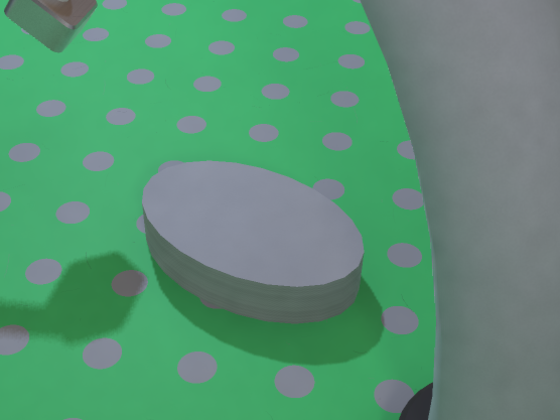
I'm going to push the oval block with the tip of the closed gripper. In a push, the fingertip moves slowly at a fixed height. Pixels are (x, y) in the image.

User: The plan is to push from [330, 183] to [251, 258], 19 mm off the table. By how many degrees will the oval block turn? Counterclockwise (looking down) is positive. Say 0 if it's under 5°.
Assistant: -30
